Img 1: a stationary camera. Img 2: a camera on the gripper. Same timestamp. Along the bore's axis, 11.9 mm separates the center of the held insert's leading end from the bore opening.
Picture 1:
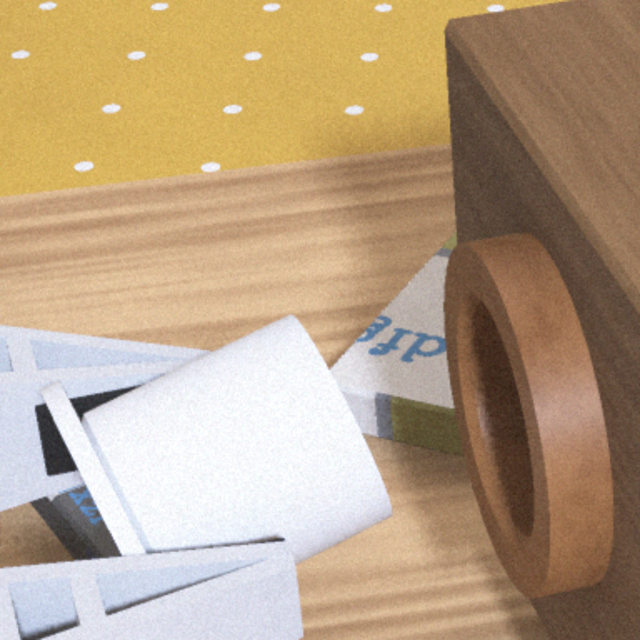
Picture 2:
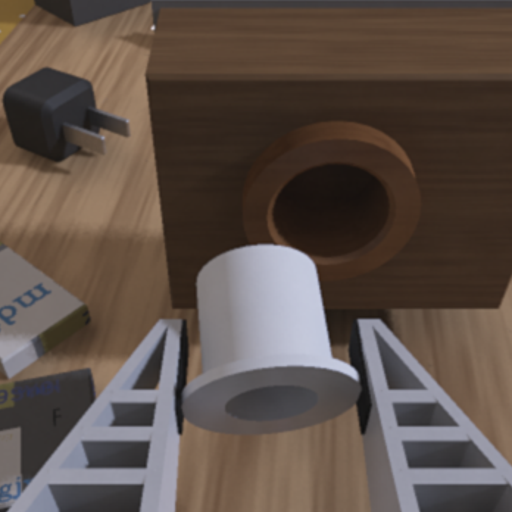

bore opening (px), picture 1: [494, 421]
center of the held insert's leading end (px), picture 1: [340, 415]
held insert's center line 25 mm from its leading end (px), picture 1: [113, 528]
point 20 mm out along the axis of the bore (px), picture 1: [290, 464]
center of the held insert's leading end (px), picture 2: [256, 280]
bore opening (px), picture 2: [331, 216]
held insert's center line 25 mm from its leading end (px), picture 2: [271, 403]
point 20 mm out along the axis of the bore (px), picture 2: [342, 287]
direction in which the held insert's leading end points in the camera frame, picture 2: [-0.09, -0.86, 0.50]
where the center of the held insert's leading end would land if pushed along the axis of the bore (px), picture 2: [255, 239]
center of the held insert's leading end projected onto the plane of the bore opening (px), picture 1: [454, 392]

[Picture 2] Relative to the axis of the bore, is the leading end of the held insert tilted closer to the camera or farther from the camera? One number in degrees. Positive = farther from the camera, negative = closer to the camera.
-15

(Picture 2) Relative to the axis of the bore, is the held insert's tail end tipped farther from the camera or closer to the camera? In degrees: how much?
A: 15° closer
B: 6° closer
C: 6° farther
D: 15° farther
D

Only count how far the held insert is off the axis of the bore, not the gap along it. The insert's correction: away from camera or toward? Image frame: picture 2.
Toward the camera.

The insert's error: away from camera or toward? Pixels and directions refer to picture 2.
Away from the camera.

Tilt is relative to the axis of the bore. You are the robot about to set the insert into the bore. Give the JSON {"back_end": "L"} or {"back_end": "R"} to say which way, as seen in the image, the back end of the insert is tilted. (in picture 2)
{"back_end": "R"}

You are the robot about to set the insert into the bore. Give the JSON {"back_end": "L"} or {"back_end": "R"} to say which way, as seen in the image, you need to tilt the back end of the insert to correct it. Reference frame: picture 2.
{"back_end": "L"}
